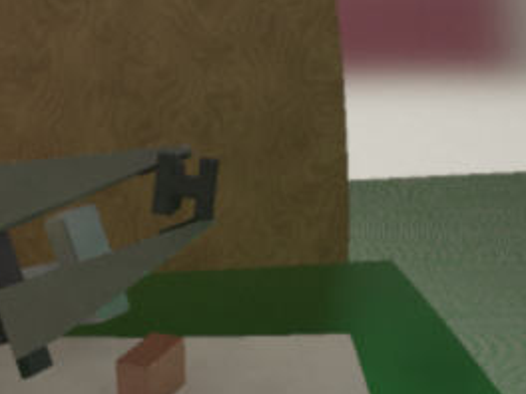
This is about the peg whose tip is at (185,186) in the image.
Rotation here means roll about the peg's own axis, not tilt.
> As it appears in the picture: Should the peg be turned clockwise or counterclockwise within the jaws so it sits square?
Counterclockwise

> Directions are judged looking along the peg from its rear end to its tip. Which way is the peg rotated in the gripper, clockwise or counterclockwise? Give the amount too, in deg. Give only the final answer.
26.6° counterclockwise

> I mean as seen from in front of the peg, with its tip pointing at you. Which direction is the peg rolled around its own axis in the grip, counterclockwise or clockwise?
Clockwise

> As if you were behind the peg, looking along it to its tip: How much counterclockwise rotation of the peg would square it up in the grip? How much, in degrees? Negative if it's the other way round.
-26.6
